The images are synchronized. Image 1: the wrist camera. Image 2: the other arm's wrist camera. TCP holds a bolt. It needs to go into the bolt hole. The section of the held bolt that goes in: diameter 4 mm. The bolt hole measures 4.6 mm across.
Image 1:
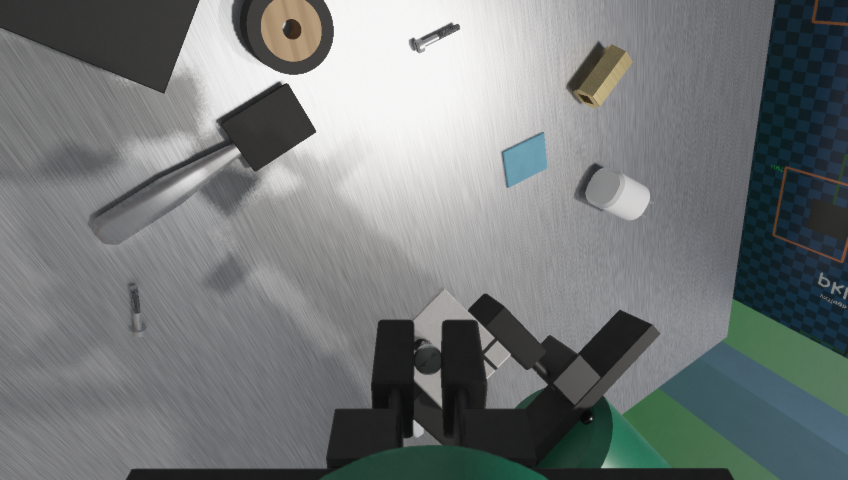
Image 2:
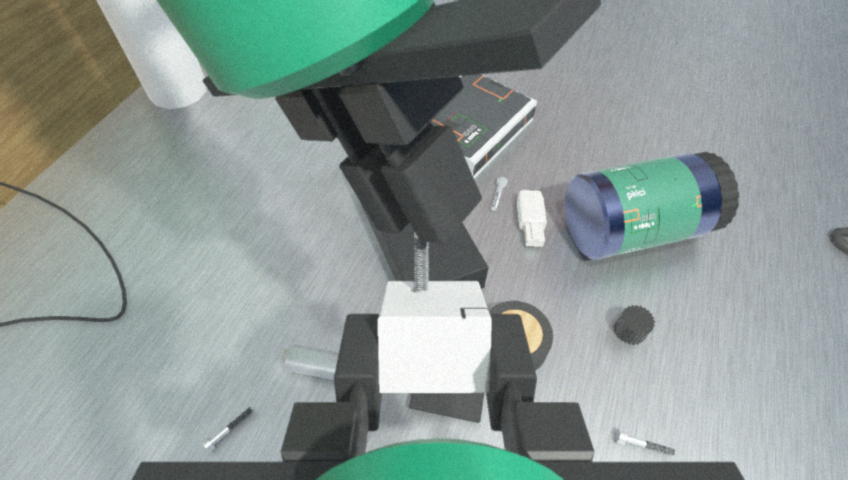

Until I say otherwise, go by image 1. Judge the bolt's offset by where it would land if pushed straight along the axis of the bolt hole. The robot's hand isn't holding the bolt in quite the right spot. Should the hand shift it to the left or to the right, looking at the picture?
It should shift it to the left.
